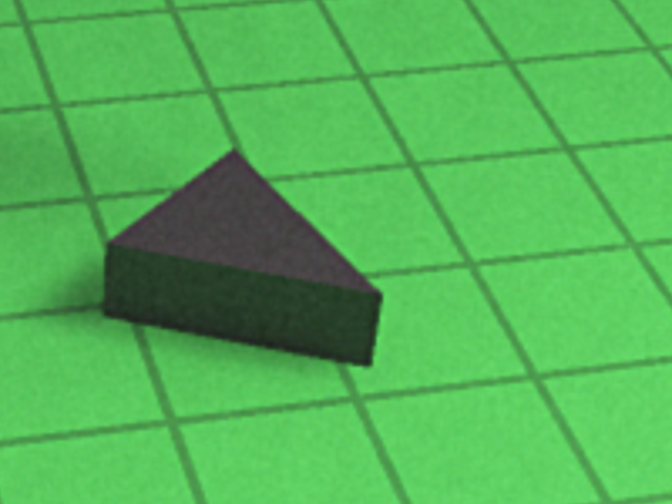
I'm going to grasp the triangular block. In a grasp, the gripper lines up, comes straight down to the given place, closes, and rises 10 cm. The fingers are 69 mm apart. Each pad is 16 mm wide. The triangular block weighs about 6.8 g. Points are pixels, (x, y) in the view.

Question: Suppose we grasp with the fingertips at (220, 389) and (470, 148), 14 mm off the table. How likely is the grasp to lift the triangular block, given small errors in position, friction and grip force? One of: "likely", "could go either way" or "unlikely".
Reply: could go either way
